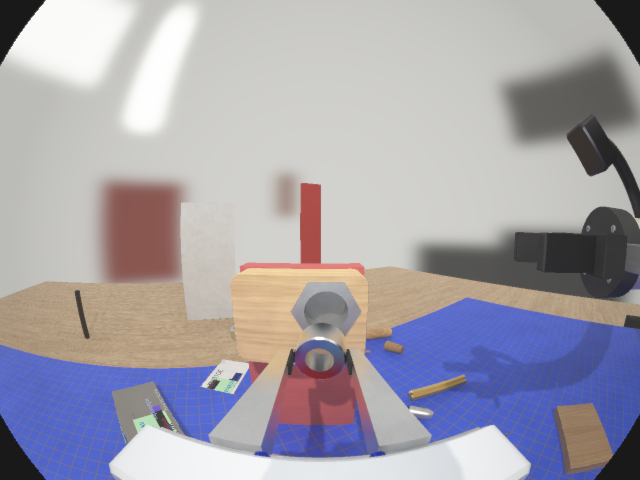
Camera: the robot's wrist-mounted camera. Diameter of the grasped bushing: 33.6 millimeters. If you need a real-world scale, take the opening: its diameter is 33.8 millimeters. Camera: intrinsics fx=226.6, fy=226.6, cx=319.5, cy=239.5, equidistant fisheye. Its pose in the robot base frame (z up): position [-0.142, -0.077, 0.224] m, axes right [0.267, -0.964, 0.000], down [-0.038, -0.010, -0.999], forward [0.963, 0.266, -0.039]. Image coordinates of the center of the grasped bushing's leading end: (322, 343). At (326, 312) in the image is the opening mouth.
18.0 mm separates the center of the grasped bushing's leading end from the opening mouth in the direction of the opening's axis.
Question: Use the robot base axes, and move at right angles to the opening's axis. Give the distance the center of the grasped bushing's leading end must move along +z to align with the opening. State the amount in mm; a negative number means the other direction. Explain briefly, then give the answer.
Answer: Move right ≈ 3.8 mm, along [0.27, -0.96, 0.05]
Move farther from the camera ≈ -17.7 mm, along [0.01, -0.04, -1.00]
z: 3.8 × 0.05 + -17.7 × -1.0 = 17.9 mm
=> 17.9
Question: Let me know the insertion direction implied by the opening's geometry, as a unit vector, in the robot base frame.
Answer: [0.96, 0.27, 0.00]
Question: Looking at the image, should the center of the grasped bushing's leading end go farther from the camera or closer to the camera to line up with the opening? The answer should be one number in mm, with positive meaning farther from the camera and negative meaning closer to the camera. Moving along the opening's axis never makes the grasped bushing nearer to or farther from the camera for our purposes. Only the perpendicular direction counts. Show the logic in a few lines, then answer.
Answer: Leading end at (322, 343), opening at (326, 312)
Gap along the axis ≈ 18.0 mm
Pushed straight in, it lands at (322, 333)
Its miss has a component of 20.6 px farther from the camera
Scale that way ≈ 1.16 px/mm
Offset = 20.6 / 1.16 = 17.8 mm
=> -17.8
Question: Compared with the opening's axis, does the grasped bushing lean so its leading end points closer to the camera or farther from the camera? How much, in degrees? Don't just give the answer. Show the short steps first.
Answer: Leading end at (322, 343)
20 mm back along its center line: (319, 358)
If it were straight, that would be at (322, 358)
The difference has a component of 0.6 px farther from the camera
At about 1.28 px/mm, that's 0.6 / 1.28 = 0.5 mm
Its tail end leans asin(0.5 / 20) = 1° that way, so its leading end points closer to the camera
=> Closer, 1 deg
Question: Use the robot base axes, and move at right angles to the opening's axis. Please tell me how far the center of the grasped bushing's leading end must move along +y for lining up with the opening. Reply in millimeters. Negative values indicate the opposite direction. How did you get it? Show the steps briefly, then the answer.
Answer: Move right ≈ 3.8 mm, along [0.27, -0.96, 0.05]
Move farther from the camera ≈ -17.7 mm, along [0.01, -0.04, -1.00]
y: 3.8 × -0.96 + -17.7 × -0.04 = -2.9 mm
=> -2.9
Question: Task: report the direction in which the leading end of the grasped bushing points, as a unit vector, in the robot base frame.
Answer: [0.98, 0.18, 0.03]
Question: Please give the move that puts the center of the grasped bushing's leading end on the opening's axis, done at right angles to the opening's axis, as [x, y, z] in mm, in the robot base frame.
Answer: [0.8, -2.9, 17.9]
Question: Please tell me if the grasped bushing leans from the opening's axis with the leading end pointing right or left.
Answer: Right
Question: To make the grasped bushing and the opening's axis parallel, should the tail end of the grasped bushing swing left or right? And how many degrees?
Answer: Right, 5 deg
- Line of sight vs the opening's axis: 21 deg
